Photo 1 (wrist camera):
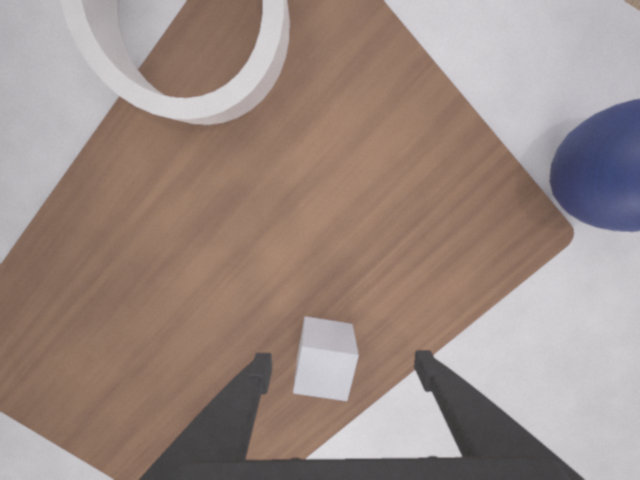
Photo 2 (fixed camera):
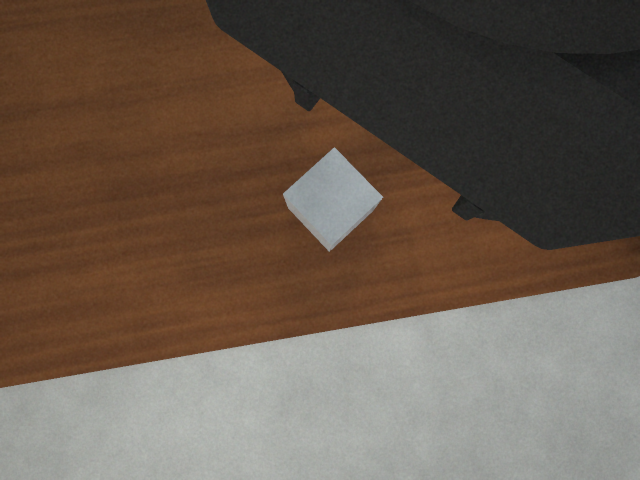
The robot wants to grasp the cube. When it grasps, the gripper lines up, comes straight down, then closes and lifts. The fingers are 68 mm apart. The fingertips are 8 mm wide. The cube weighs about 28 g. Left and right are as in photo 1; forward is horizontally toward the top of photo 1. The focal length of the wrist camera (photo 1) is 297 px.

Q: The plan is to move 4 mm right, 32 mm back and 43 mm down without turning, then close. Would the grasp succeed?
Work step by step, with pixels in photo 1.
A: Open fingertips: (291, 359) and (396, 357)
Their height above the table: 7 mm
Way in: clear.
The fingers overlap it by 24 mm from their tips.
Width at the pads: 31 mm
Once gripped, the pads press on it head-on.
Weight: about 28 g
Center of mass: (324, 356), 9 mm horizontally from the middle of where it's gripped
The pads can hold that.
Answer: Yes.
